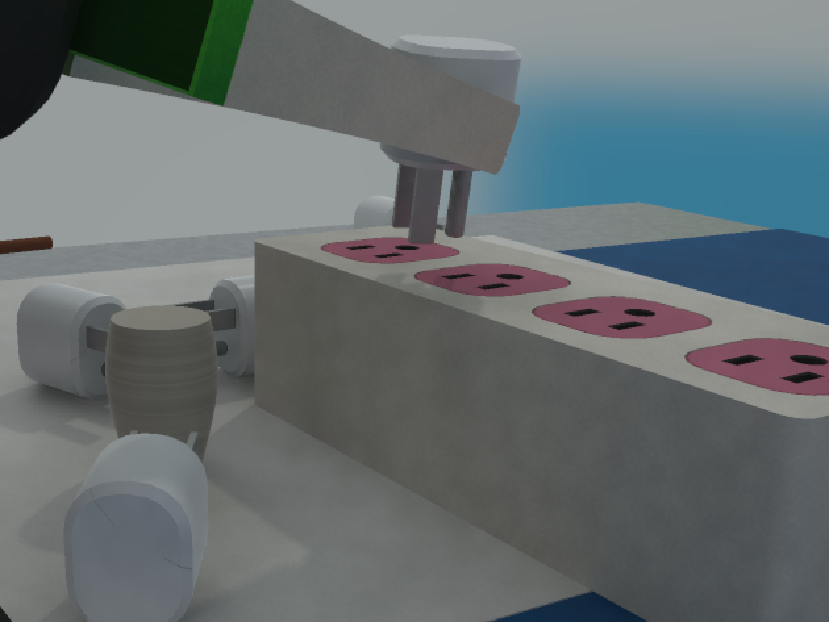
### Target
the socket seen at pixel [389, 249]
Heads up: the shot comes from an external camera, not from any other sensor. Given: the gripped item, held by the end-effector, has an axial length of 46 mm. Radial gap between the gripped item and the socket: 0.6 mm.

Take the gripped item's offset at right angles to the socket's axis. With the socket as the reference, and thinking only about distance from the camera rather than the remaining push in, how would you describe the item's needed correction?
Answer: Further from the camera
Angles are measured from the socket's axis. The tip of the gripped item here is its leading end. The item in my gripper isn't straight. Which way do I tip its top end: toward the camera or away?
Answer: Away from the camera.
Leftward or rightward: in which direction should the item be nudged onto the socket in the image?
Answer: Leftward
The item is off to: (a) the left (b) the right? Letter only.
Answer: b
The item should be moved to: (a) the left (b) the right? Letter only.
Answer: a
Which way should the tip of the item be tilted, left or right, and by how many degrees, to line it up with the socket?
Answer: Right, 5 degrees
